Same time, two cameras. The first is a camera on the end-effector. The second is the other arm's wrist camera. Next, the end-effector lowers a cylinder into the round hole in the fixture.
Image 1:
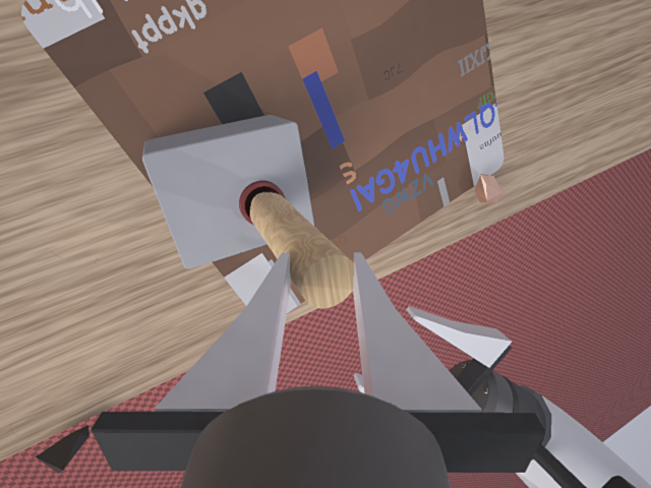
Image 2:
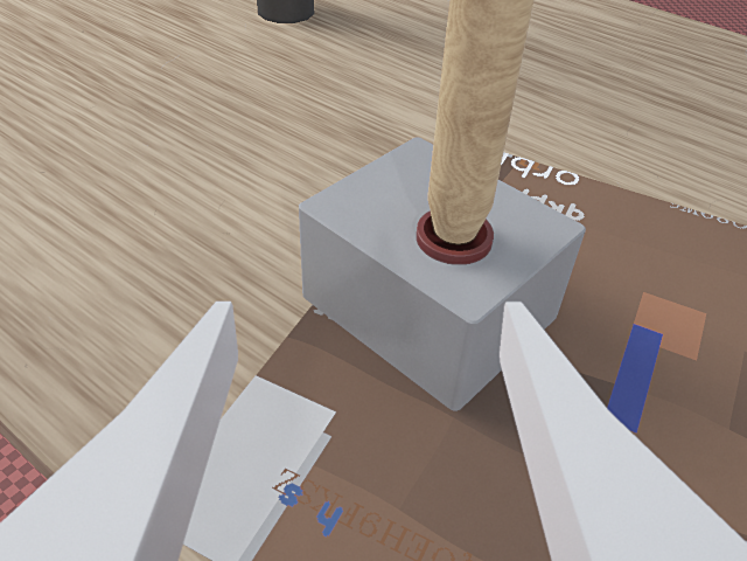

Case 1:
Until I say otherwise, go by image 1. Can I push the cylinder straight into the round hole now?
Yes. It's lined up and straight, so push it straight in.
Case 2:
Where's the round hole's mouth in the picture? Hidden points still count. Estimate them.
(263, 204)
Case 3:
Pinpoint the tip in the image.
(263, 204)
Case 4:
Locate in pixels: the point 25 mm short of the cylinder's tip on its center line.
(273, 216)
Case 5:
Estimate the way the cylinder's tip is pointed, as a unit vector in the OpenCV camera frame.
[-0.40, -0.39, 0.83]
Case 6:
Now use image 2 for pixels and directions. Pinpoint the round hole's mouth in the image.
(455, 229)
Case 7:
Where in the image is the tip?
(455, 229)
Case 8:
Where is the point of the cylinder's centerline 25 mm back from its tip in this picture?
(462, 183)
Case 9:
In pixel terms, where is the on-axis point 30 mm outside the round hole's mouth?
(464, 174)
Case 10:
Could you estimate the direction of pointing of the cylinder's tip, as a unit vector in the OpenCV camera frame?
[-0.03, 0.71, 0.70]
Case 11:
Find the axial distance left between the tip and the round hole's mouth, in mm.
0
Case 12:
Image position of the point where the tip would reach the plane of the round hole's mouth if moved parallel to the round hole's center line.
(455, 229)
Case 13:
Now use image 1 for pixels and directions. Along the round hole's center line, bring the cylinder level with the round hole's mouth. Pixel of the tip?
(263, 204)
